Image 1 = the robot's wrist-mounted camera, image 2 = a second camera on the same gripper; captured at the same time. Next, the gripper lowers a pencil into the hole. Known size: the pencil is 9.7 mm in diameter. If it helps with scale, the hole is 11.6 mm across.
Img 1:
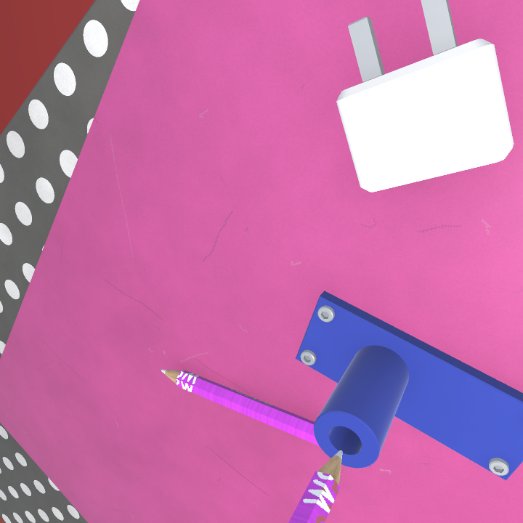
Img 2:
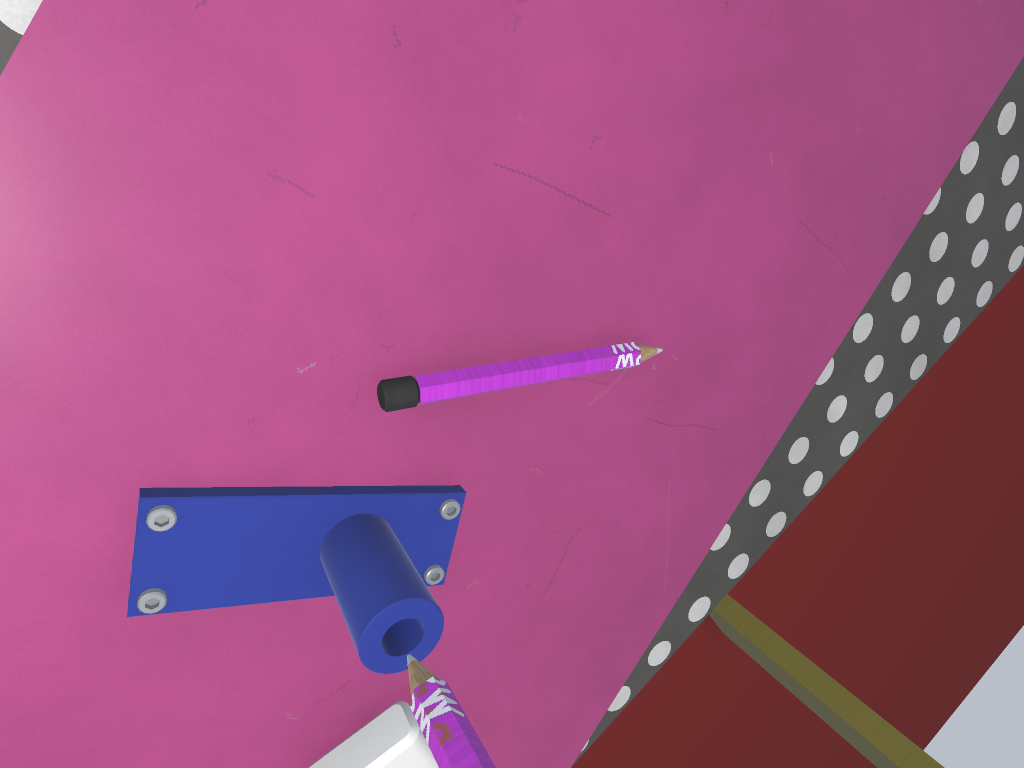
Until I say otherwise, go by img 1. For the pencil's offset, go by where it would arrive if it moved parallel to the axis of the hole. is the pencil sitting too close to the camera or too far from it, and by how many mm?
too close to the camera, 1 mm
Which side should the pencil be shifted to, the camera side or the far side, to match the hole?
The far side, 1 mm.
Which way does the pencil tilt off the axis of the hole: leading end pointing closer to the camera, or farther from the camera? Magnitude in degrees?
closer, 2°
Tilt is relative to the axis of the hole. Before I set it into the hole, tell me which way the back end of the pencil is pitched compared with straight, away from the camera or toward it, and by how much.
Away from the camera by 2°
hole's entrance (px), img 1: x=345, y=440
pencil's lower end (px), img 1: x=341, y=451
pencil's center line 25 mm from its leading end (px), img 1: x=310, y=514
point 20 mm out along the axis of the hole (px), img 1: x=322, y=484
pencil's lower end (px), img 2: x=408, y=655
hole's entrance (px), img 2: x=403, y=637
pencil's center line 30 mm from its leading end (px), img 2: x=457, y=749
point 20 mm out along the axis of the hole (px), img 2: x=432, y=694
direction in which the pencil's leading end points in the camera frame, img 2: [-0.48, -0.29, 0.83]
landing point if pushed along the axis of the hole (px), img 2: x=401, y=640
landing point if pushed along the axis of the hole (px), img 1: x=347, y=439
